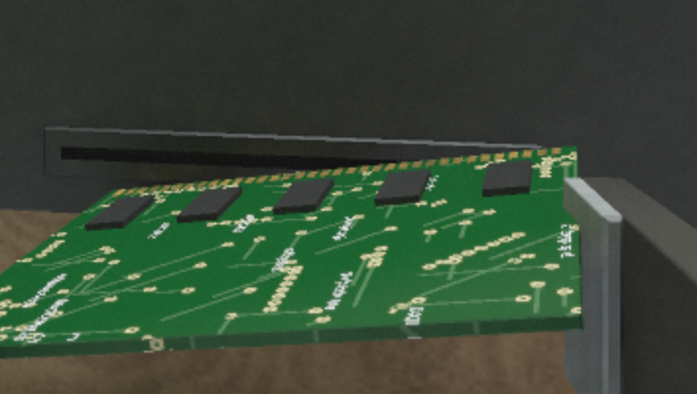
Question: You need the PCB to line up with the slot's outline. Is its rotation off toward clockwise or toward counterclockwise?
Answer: It's off toward counterclockwise.
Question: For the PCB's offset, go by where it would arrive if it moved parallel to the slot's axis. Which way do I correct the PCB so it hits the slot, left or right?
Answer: left
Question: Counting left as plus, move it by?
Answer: 8 mm
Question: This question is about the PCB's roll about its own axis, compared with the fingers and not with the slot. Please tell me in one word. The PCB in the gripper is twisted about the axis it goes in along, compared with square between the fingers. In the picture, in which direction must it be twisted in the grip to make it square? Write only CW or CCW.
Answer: CW
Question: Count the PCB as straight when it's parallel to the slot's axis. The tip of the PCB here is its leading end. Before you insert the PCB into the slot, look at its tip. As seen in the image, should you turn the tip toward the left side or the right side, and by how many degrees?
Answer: The left side, 7 degrees
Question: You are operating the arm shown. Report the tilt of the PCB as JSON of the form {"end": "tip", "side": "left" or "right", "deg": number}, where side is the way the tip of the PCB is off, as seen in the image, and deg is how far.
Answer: {"end": "tip", "side": "right", "deg": 7}
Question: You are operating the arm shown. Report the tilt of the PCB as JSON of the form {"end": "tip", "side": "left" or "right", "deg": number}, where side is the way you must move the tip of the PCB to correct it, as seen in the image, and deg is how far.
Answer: {"end": "tip", "side": "left", "deg": 7}
